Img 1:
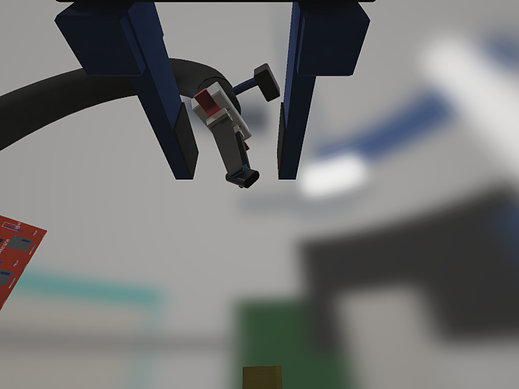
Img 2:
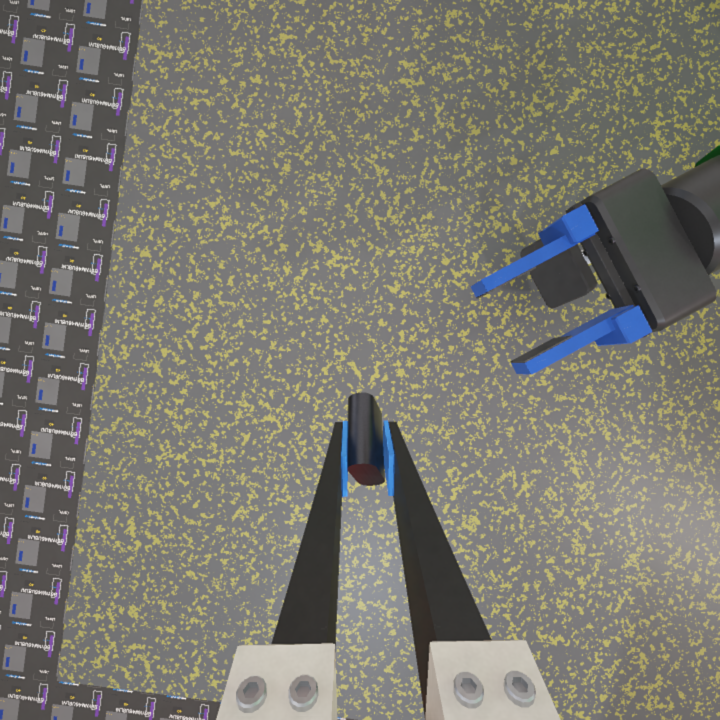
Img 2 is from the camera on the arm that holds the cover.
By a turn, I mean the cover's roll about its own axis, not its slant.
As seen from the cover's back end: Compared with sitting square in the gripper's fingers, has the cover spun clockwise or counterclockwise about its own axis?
Counterclockwise
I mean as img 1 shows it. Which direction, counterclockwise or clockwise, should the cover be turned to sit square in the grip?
Counterclockwise
